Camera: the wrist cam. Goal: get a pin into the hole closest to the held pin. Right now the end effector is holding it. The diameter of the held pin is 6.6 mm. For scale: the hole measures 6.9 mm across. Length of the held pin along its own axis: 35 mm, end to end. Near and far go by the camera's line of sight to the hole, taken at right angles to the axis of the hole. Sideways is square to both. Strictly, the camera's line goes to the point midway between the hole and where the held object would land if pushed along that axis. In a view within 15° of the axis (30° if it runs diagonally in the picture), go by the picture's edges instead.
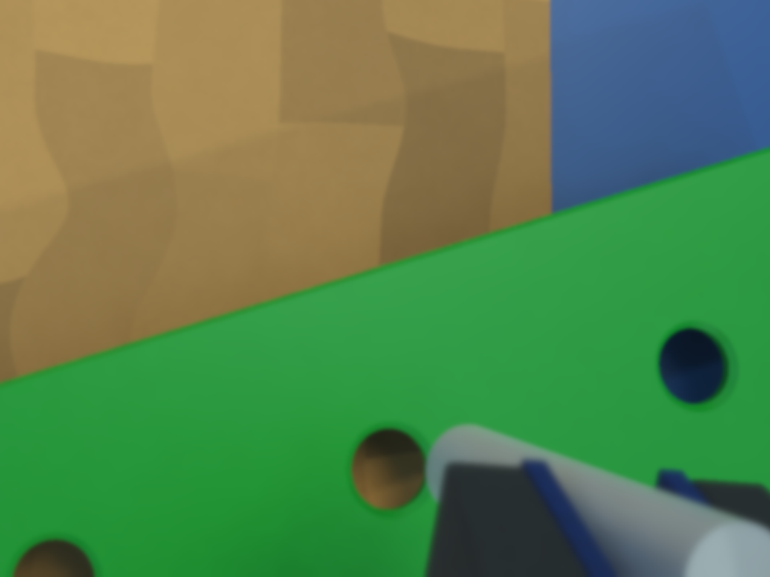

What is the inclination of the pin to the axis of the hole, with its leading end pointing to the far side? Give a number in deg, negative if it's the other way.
-6
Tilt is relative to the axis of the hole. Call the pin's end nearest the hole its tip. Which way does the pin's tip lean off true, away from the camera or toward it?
Toward
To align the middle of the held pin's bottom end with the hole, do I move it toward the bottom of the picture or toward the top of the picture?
Down
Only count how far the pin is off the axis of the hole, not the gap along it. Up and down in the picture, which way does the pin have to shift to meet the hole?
Down
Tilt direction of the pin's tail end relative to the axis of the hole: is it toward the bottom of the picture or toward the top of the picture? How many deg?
2° down
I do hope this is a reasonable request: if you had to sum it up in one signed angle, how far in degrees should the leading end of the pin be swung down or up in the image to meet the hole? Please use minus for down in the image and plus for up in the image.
-2°
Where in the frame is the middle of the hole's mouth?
(391, 469)
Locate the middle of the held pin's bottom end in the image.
(467, 470)
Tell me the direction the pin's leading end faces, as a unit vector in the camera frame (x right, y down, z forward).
[-0.25, 0.13, 0.96]
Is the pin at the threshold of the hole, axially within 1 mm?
No
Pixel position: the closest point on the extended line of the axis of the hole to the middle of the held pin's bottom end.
(464, 496)
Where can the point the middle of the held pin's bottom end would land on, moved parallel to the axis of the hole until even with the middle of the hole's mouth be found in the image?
(394, 447)
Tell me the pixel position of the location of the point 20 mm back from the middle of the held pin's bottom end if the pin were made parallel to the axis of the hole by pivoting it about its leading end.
(571, 502)
